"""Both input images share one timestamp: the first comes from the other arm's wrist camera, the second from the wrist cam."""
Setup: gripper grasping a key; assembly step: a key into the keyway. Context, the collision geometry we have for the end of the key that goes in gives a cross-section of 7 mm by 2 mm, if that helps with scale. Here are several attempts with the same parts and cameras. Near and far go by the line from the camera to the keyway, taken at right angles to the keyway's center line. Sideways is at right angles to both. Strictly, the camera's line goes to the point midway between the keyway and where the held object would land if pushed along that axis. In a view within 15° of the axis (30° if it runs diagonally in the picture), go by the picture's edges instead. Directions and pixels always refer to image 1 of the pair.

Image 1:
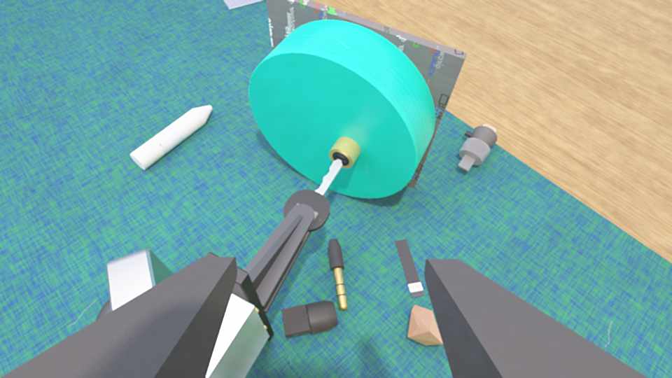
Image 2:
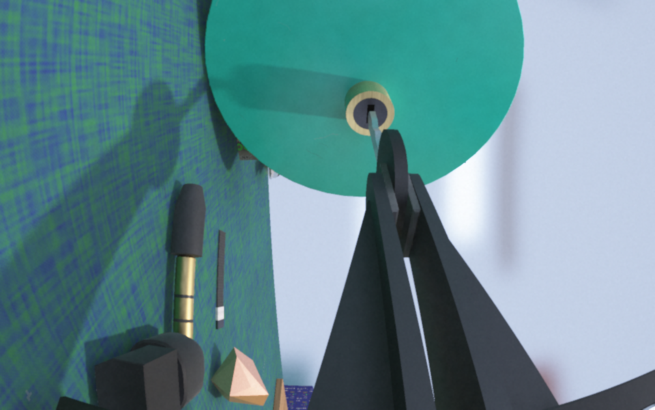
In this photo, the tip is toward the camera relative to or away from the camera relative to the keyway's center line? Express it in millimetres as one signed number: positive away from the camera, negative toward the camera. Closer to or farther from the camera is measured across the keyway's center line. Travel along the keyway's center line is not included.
0

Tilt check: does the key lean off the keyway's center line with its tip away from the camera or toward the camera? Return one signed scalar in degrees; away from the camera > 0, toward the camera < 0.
0

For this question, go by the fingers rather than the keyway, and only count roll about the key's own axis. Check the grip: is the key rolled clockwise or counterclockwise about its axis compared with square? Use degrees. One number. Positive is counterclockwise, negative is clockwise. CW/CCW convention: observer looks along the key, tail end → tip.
0

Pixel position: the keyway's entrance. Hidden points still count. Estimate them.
(340, 158)

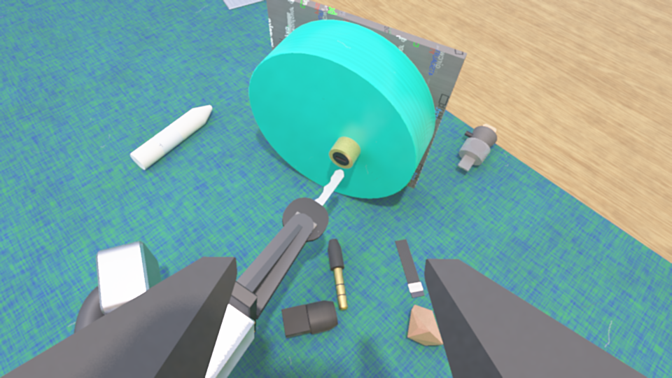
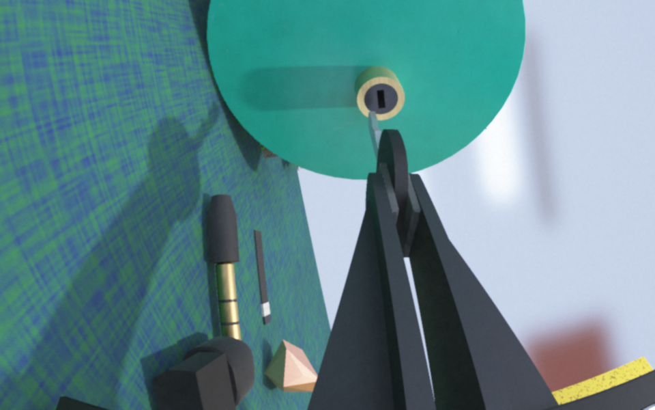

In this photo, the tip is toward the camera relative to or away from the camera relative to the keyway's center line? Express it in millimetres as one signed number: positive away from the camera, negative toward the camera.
4

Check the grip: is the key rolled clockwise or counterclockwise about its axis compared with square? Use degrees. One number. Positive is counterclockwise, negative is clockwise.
0

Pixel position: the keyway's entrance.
(340, 158)

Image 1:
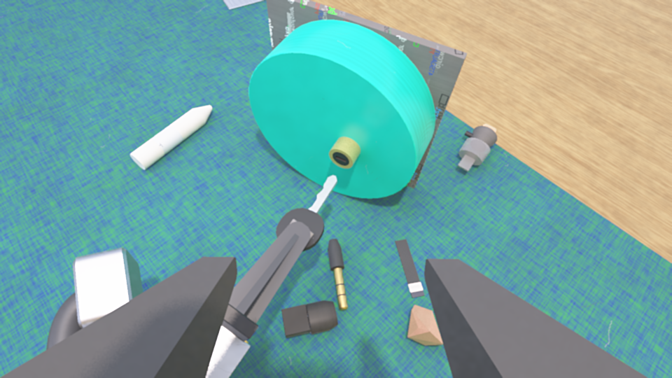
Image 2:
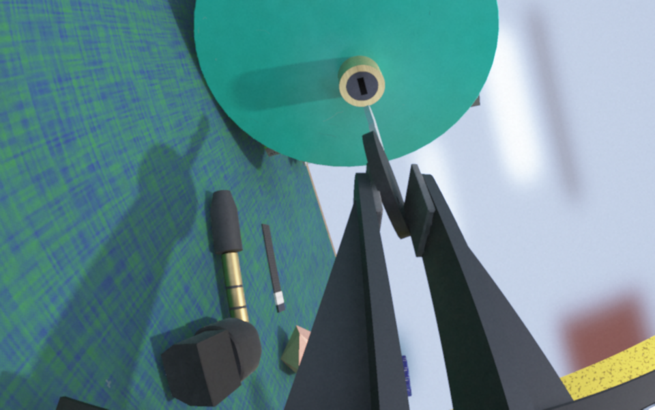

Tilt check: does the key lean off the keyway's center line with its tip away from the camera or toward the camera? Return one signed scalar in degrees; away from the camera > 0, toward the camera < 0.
0

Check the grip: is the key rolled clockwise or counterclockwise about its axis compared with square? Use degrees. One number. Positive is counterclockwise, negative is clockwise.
26

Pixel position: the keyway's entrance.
(340, 158)

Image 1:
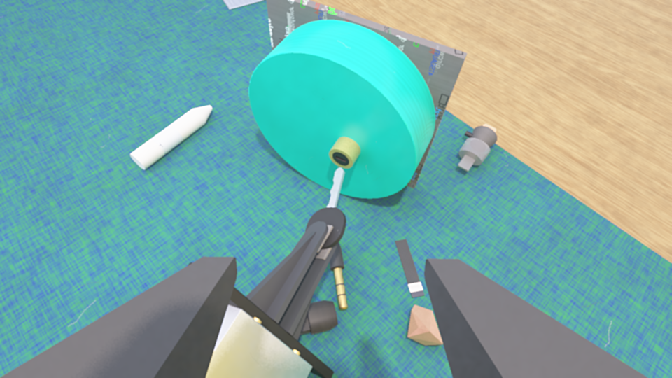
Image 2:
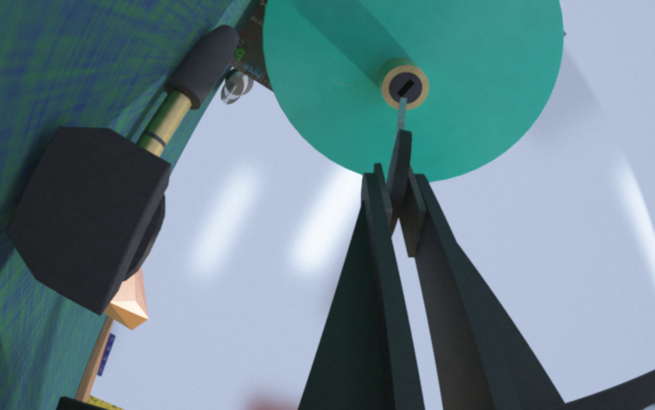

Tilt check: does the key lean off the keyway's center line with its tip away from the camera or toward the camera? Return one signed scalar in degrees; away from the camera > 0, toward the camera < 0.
0

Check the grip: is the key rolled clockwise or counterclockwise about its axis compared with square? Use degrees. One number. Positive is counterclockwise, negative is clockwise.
-3

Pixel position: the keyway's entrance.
(340, 158)

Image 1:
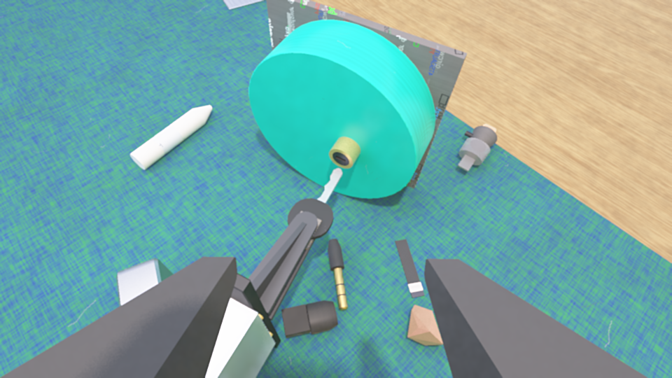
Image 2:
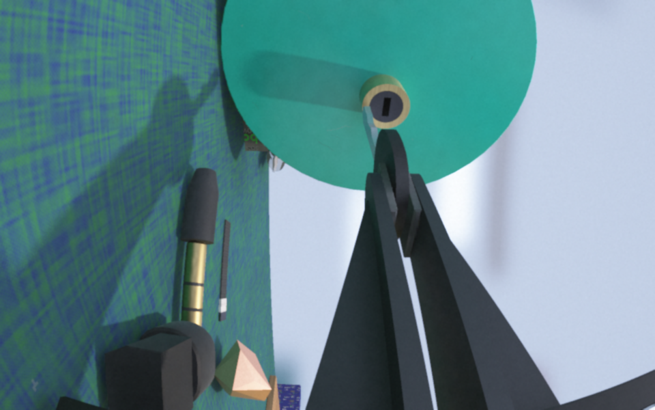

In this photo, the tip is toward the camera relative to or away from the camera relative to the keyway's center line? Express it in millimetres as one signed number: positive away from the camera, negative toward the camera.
8

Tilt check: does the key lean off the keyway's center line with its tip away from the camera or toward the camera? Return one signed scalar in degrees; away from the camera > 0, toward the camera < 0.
3

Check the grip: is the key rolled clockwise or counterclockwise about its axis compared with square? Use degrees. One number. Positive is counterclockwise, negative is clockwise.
0

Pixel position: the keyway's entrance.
(340, 158)

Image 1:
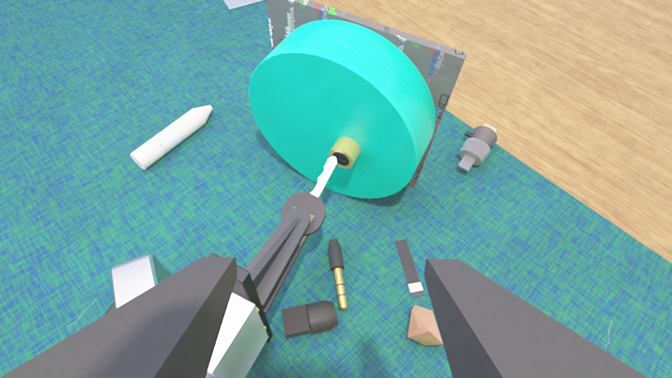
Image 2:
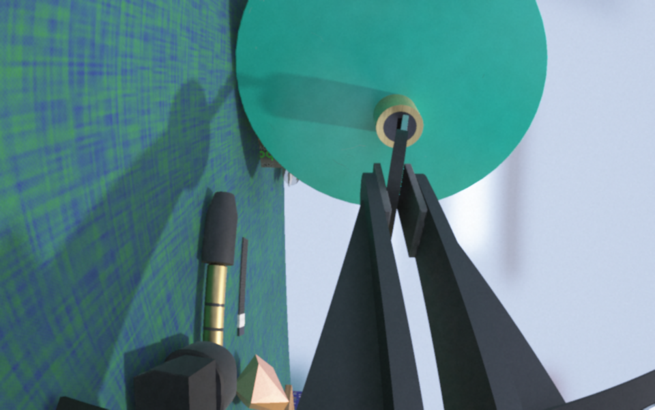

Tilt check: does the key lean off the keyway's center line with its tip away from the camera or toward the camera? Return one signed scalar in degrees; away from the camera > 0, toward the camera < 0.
-13

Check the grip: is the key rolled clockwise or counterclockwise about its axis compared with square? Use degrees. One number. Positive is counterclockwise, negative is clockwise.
0

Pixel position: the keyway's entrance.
(340, 158)
